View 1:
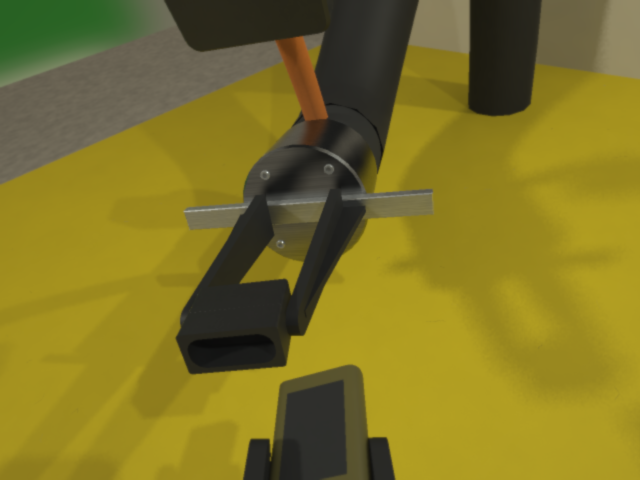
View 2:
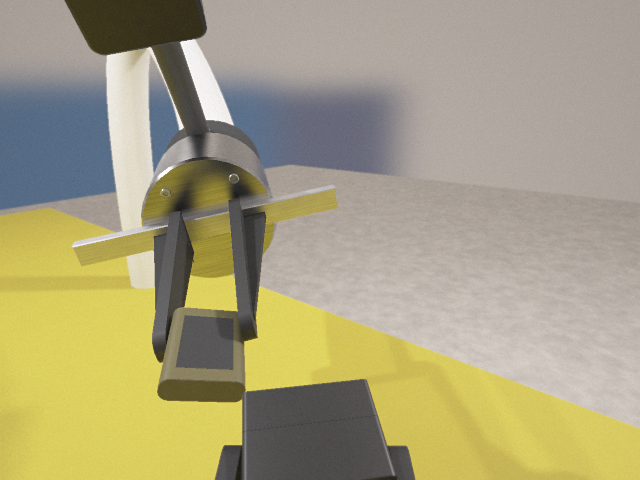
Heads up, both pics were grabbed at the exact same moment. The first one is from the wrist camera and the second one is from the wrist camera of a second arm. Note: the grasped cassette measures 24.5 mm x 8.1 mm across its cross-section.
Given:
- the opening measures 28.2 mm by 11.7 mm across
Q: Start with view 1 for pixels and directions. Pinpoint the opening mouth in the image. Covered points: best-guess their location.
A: [231, 351]
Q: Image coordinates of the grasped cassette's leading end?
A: [320, 381]
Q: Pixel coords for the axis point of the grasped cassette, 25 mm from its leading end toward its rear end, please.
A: [319, 464]
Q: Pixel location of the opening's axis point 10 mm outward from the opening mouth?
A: [223, 374]
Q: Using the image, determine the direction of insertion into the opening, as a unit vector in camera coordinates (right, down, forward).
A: [0.05, -0.46, 0.89]
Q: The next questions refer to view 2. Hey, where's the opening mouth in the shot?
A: [306, 406]
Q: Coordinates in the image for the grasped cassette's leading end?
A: [202, 391]
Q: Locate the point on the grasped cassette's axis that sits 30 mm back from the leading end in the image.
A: [207, 328]
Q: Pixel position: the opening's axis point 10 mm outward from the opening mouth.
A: [302, 378]
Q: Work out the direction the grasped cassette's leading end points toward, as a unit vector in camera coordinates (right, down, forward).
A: [0.17, 0.42, -0.89]
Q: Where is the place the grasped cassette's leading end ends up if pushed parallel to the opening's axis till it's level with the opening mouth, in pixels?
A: [198, 428]
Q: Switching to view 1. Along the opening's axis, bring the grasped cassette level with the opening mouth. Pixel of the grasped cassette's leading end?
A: [322, 352]
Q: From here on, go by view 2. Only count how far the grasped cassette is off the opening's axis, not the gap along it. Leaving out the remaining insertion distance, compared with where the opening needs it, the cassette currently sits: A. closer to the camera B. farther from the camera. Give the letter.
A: B
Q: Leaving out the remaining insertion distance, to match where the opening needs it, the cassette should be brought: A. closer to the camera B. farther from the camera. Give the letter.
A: A
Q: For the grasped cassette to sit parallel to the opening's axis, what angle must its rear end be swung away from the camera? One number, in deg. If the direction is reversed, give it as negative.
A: -4
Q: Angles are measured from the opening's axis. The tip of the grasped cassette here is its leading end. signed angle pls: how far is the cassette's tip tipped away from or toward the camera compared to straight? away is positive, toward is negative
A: -4°
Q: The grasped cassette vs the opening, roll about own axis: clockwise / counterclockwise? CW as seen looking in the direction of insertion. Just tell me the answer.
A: counterclockwise
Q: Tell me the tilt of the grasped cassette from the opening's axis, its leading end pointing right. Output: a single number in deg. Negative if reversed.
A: 1
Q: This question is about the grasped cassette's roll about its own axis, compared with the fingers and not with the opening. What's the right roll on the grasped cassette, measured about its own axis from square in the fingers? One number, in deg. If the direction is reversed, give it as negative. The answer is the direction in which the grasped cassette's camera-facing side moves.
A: 21
